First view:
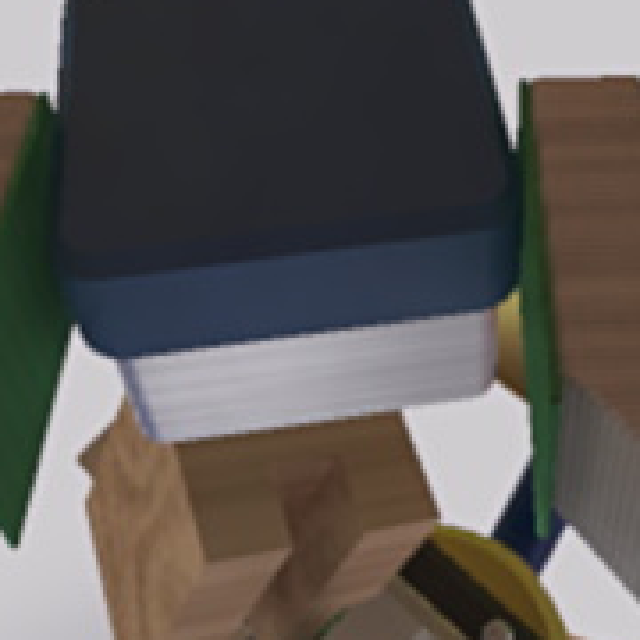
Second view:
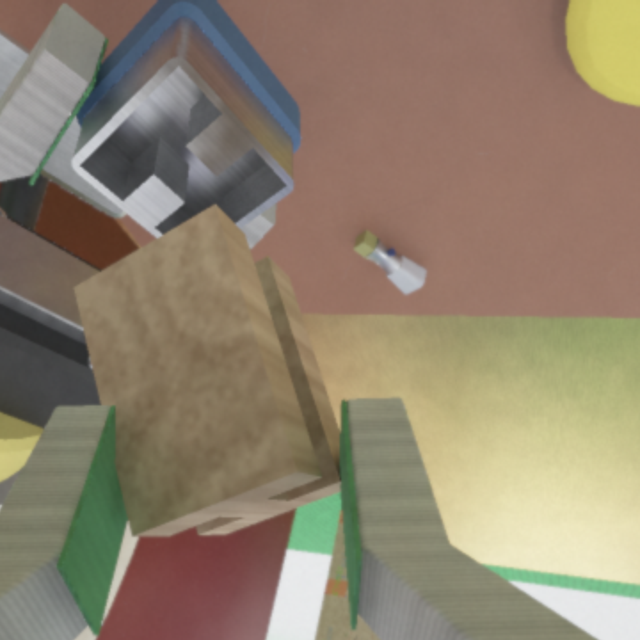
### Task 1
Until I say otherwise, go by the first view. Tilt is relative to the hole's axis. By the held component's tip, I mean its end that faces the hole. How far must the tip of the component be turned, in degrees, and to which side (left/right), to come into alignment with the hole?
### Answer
22 degrees, left
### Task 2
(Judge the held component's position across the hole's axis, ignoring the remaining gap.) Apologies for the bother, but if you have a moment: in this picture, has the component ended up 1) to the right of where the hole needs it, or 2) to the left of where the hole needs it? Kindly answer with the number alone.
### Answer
2
